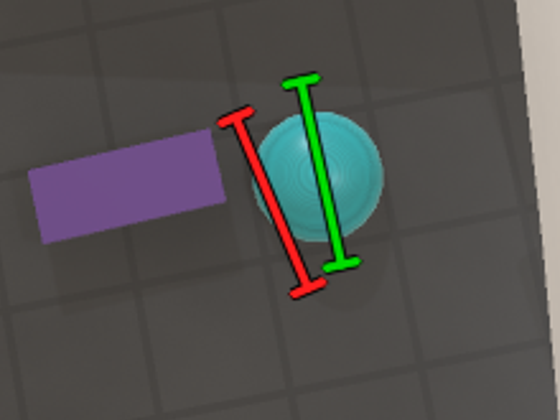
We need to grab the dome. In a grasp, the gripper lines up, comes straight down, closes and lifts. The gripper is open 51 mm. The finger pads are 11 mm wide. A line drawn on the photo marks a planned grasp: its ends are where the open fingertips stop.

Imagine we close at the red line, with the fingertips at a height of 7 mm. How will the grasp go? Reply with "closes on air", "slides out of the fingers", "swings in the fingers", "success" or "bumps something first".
slides out of the fingers
